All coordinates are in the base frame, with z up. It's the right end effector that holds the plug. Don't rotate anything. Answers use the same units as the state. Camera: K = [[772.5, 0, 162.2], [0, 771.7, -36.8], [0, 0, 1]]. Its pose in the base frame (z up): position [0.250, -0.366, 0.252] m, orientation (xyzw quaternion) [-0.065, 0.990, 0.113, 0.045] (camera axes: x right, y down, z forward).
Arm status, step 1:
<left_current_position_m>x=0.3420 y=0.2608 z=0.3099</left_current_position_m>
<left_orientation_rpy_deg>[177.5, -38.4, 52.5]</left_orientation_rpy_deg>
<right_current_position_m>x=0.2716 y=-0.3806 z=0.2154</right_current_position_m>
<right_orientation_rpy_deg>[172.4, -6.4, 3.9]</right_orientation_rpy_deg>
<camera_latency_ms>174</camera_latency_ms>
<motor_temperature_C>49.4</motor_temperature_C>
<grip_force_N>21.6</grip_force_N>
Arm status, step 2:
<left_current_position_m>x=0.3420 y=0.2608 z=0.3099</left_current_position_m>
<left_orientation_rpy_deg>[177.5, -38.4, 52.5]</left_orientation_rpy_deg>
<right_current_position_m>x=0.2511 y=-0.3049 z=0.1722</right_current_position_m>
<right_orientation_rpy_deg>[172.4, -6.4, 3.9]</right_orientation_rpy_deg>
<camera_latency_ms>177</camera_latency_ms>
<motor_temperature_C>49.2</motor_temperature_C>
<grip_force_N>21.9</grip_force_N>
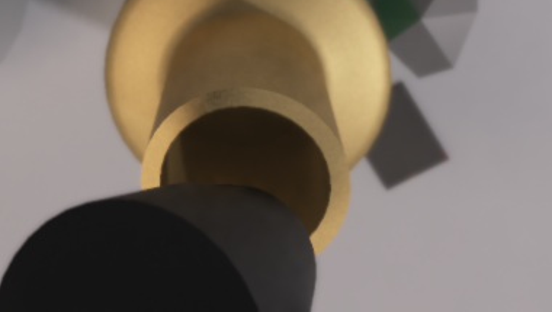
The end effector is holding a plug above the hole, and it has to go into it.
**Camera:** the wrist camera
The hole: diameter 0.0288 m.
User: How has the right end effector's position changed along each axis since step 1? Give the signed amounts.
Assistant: x=-0.0205 y=0.0757 z=-0.0432
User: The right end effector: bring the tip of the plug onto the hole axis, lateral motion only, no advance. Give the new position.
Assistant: x=0.2511 y=-0.3093 z=0.1722
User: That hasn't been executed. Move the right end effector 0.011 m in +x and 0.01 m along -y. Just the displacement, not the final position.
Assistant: x=0.0110 y=-0.0100 z=0.0000
